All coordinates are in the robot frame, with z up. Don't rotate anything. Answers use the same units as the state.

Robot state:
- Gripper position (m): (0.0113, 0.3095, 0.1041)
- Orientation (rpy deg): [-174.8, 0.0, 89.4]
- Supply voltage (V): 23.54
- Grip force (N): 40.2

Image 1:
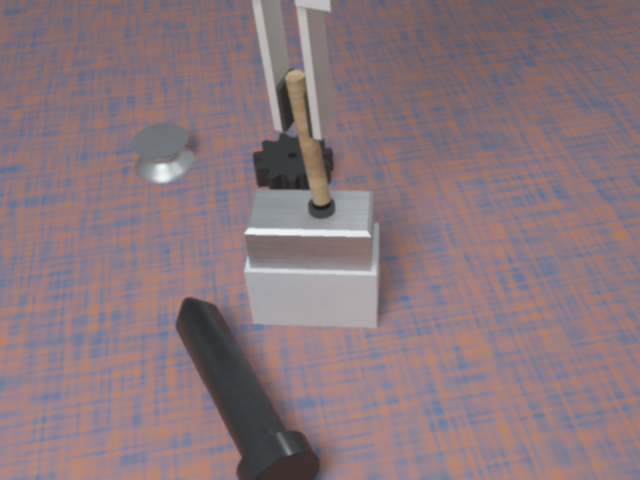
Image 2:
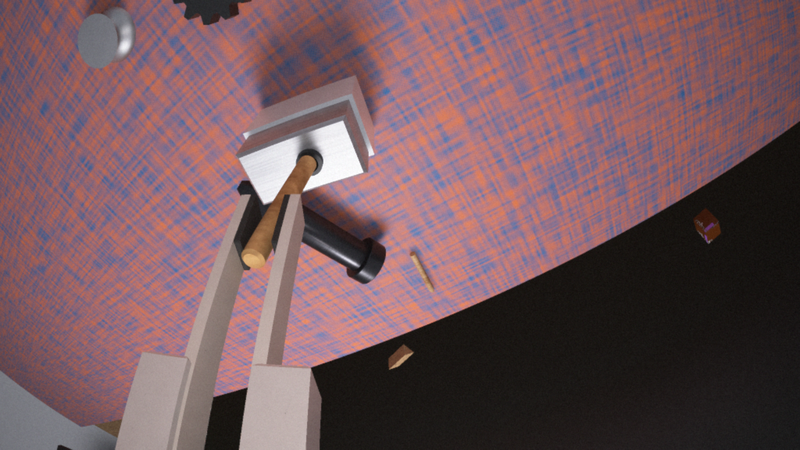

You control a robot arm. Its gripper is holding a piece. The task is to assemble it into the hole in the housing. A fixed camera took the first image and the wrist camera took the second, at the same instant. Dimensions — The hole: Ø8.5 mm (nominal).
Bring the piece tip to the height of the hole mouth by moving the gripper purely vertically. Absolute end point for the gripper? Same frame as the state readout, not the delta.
(0.0113, 0.3095, 0.1036)
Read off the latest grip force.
40.2 N
